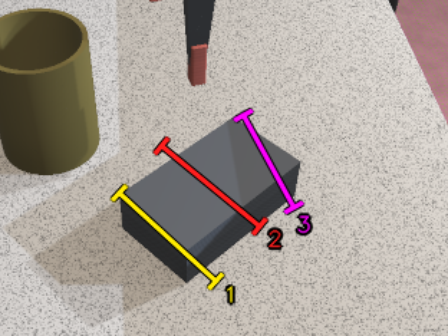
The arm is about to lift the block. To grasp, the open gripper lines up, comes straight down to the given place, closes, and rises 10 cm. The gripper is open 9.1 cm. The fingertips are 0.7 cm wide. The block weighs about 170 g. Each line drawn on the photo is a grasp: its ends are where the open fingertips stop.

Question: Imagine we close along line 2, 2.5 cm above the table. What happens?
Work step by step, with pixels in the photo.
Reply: Open fingertips: (161, 145) and (259, 226)
Way in: clear.
The fingers overlap it by 0.8 cm from their tips.
Width at the pads: 5.8 cm
Once gripped, the pads press on it head-on.
Weight: about 170 g
Center of mass: (211, 195), 0.1 cm horizontally from the middle of where it's gripped
The pads can hold that.
Answer: It's held firmly, and lifts cleanly.
